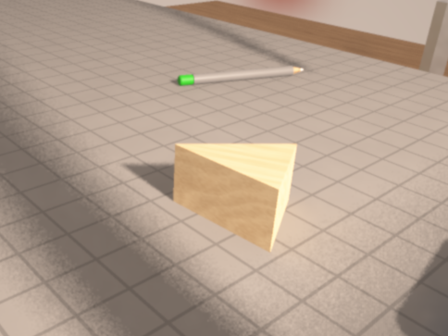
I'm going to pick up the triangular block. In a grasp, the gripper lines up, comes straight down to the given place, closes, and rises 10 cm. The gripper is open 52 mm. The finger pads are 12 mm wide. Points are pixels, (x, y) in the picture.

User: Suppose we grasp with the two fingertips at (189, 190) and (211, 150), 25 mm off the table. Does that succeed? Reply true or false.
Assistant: true
